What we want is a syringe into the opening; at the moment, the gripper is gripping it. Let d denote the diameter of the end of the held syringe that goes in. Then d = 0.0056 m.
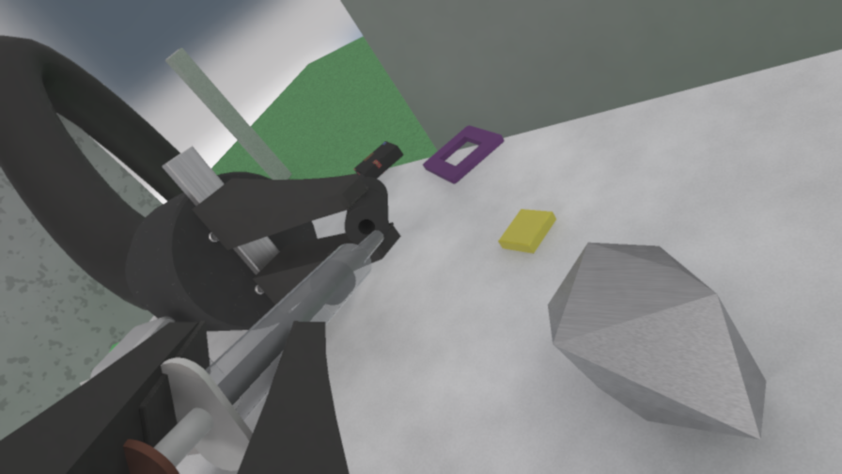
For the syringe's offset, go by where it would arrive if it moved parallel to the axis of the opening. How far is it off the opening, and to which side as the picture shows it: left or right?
4.0 mm to the right
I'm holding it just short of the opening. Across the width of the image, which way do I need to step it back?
To the left.
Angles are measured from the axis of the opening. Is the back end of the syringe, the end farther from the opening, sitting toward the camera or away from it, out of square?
Away from it
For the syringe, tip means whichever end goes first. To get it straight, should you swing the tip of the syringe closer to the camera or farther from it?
farther
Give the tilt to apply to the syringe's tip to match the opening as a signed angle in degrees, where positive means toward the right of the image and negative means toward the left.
-20.4°
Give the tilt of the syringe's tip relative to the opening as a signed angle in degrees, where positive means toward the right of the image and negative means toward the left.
+20.4°
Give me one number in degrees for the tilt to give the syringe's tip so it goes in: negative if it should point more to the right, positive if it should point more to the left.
+20.4°
